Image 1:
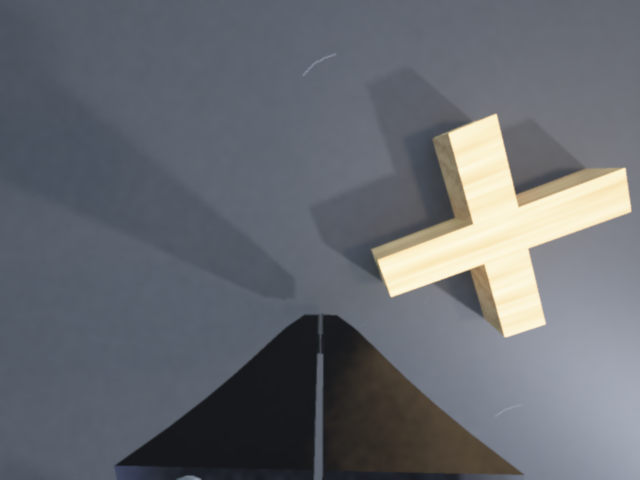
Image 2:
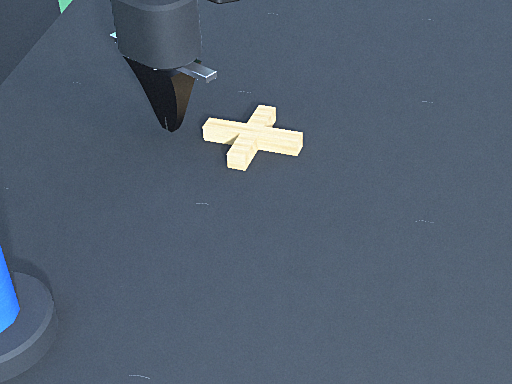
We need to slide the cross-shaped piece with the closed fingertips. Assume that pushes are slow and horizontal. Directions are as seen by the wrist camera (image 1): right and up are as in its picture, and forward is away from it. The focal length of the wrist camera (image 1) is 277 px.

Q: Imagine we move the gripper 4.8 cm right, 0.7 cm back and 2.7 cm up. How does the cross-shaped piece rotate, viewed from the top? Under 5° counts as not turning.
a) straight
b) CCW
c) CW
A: a

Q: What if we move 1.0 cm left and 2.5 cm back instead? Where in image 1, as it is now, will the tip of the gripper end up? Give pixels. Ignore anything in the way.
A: (290, 345)
